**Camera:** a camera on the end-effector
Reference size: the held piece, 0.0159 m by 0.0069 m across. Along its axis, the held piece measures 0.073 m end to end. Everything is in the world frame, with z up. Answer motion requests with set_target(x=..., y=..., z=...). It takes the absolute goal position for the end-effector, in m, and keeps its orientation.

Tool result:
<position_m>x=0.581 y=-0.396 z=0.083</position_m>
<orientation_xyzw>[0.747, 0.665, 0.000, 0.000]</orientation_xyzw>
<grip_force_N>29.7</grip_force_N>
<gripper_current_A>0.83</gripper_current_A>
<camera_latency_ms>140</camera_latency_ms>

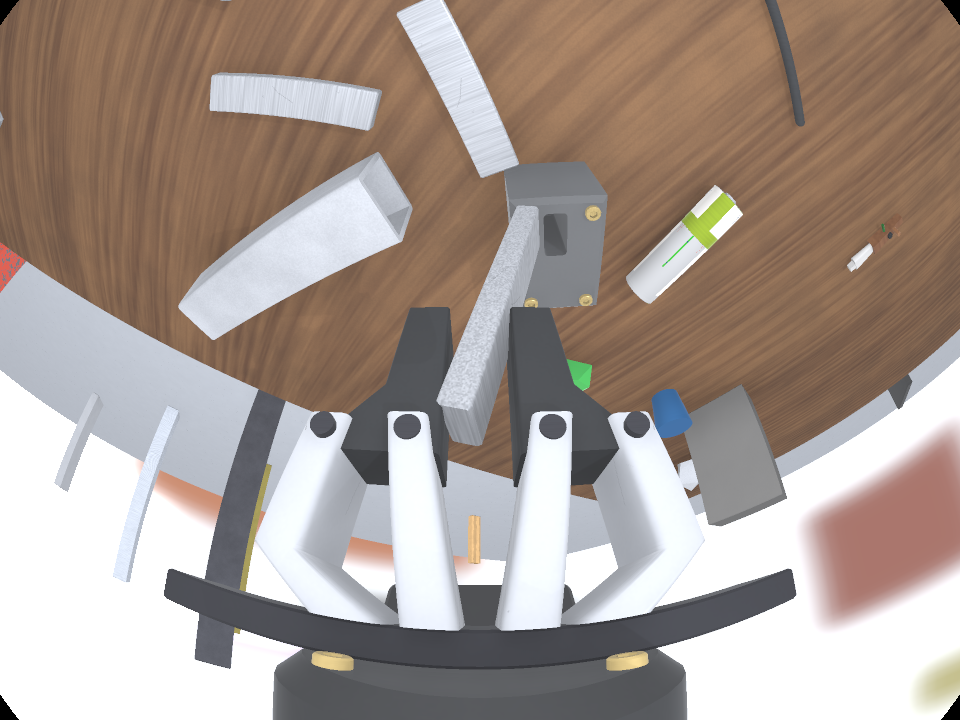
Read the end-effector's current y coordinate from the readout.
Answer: -0.396
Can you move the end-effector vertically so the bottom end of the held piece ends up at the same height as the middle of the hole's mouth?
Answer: set_target(x=0.581, y=-0.396, z=0.079)
